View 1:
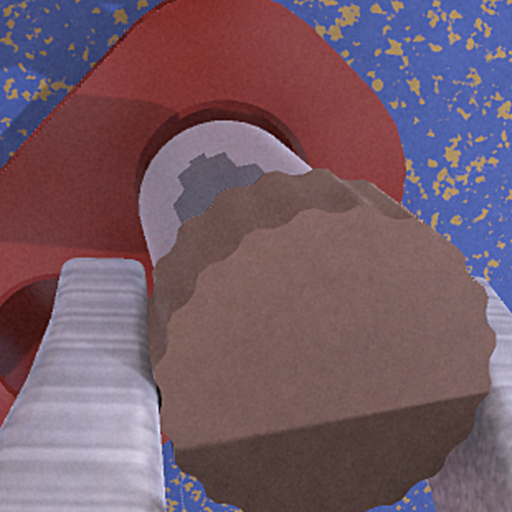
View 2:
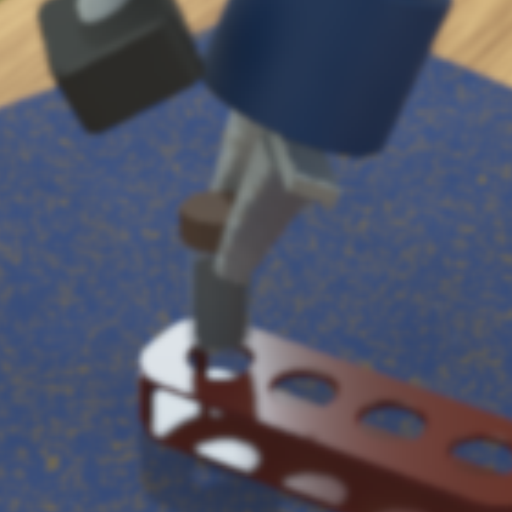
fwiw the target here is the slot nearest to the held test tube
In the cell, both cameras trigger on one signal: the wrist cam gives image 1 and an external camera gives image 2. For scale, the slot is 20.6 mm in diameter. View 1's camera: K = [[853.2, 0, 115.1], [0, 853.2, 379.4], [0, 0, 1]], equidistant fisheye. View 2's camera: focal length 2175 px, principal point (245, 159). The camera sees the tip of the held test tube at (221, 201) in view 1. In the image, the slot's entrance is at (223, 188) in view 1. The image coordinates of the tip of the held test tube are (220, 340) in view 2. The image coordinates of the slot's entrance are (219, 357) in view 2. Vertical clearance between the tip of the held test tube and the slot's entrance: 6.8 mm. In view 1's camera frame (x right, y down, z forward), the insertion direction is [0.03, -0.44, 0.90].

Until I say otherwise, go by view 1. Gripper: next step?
Tilt the held test tube's back end 5° left, pivoting on its tip. Move the held test tube 1 mm right. Then push it straight in.

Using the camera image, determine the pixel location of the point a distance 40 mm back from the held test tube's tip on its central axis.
(308, 339)

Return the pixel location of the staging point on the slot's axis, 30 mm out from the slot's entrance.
(252, 264)

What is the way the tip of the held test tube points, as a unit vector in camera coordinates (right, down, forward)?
[-0.05, -0.45, 0.89]

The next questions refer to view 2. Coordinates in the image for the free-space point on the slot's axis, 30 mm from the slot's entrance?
(220, 276)

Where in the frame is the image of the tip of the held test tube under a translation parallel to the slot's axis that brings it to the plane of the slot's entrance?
(219, 358)

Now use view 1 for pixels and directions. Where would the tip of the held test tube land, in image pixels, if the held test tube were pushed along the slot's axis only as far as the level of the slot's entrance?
(217, 187)
